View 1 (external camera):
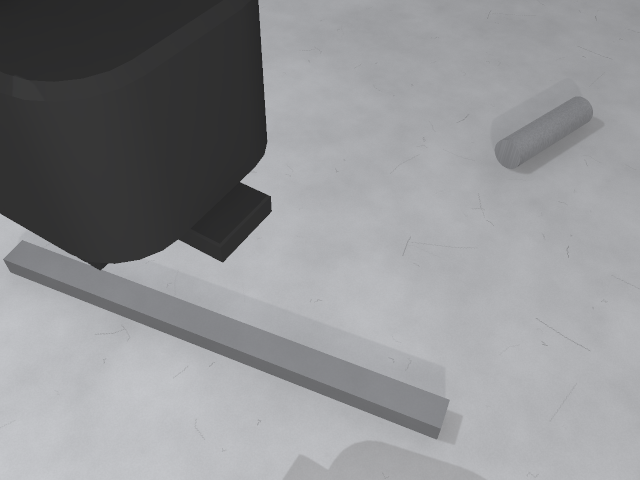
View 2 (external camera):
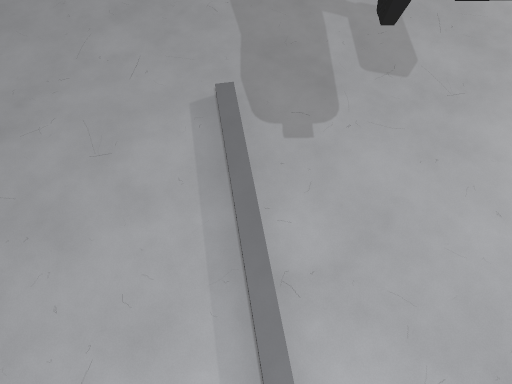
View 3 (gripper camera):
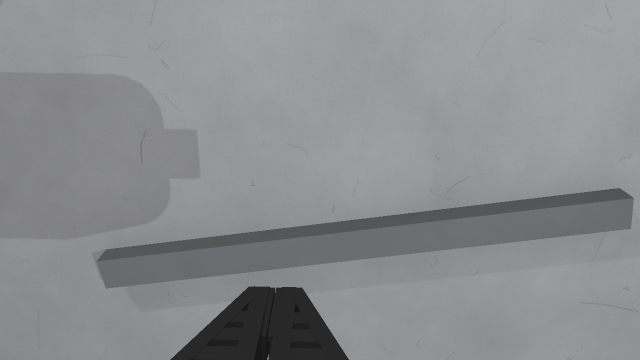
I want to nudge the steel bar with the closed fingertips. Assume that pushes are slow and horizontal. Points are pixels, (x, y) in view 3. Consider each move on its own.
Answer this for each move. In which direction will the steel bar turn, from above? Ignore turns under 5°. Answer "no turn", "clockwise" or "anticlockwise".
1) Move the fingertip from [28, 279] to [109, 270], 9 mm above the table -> no turn
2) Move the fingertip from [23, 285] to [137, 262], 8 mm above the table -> no turn
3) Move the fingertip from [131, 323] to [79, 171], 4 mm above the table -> clockwise
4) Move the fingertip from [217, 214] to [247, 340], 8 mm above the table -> anticlockwise
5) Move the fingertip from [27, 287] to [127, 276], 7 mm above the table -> no turn
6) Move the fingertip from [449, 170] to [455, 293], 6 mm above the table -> clockwise
